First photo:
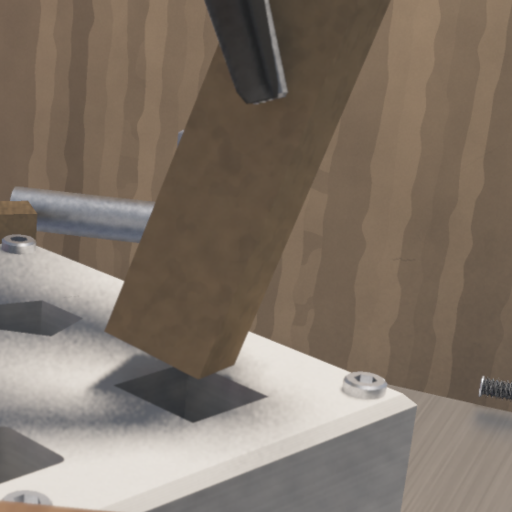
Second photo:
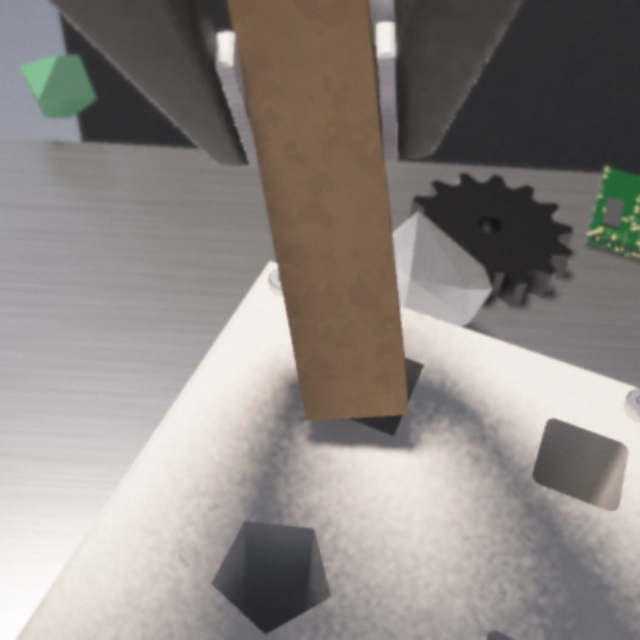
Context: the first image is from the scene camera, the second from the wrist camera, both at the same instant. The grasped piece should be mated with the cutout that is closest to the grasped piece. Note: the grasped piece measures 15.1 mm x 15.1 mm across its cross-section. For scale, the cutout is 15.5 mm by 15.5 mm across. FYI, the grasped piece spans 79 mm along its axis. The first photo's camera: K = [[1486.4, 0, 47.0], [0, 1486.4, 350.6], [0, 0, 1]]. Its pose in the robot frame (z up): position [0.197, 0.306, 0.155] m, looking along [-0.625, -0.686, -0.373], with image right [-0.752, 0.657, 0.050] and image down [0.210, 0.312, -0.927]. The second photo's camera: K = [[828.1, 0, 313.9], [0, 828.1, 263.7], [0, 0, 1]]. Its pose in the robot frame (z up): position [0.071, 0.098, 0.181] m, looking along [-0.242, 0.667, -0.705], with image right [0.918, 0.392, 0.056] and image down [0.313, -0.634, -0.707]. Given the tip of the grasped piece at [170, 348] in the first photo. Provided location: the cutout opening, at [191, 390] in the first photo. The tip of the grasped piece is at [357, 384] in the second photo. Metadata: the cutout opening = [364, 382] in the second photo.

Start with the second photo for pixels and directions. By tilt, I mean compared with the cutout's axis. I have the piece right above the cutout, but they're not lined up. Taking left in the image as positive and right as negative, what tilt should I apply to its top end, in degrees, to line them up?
-13°
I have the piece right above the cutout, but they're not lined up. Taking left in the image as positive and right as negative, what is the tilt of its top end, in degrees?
13°
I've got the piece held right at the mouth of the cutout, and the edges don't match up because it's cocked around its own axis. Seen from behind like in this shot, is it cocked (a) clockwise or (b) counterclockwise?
b
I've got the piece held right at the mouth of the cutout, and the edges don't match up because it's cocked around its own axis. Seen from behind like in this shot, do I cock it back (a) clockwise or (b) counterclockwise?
a
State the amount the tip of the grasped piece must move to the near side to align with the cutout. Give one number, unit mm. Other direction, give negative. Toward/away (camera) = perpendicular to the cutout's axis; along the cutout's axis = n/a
-4.4
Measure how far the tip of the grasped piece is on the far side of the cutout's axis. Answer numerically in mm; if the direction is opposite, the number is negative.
-4.4
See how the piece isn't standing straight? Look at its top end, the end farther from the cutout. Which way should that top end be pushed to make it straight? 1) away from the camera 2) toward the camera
2
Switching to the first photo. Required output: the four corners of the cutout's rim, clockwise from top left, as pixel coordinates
[113, 385], [189, 361], [269, 396], [192, 423]
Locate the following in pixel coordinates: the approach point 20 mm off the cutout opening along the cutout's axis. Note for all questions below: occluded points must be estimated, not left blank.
[203, 255]
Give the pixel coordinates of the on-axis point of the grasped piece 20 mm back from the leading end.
[224, 218]
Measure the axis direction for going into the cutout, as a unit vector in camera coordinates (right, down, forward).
[-0.05, 0.93, 0.37]
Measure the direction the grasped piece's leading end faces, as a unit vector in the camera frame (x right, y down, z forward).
[-0.35, 0.89, 0.29]
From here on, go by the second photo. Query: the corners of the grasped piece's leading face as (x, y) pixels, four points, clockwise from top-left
[311, 358], [404, 351], [408, 414], [305, 421]
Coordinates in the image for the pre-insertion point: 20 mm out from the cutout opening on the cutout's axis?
[378, 298]
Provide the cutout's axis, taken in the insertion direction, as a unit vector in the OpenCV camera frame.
[-0.06, 0.71, 0.70]
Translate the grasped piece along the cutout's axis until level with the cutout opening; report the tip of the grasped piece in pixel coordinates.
[354, 403]
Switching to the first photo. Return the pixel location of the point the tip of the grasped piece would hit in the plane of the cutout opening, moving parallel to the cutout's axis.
[167, 380]
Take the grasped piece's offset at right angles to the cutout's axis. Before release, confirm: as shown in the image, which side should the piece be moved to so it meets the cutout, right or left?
Right
